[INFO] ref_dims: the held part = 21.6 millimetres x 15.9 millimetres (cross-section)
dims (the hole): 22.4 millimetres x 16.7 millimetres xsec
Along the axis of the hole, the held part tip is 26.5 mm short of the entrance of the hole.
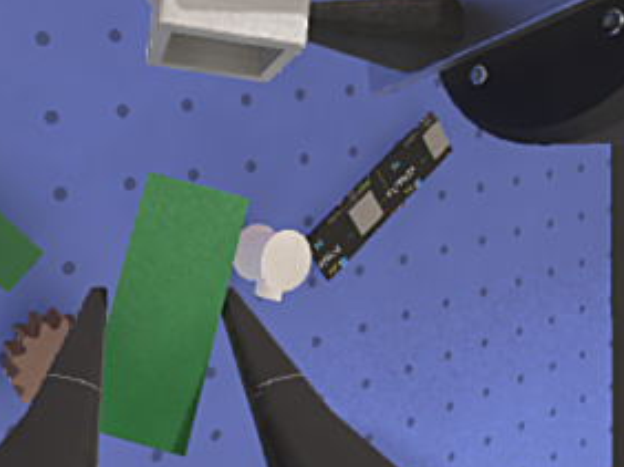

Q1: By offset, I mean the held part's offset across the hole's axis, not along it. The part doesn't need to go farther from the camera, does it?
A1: No, it doesn't.

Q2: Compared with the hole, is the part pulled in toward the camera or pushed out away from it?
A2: Pushed out

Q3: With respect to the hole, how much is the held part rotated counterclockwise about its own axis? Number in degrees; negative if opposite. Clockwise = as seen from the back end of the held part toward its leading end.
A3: 4

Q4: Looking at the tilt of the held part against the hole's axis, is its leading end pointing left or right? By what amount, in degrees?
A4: right, 8 degrees

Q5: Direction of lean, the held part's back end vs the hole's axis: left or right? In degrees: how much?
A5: left, 8 degrees
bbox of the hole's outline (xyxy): [159, 31, 286, 77]
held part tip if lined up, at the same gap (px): (204, 182)
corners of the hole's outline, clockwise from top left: (171, 31), (286, 49), (259, 77), (159, 62)
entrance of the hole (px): (218, 56)
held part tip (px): (194, 190)
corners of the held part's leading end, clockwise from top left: (148, 171), (249, 198), (234, 207), (145, 182)
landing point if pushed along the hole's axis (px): (206, 75)
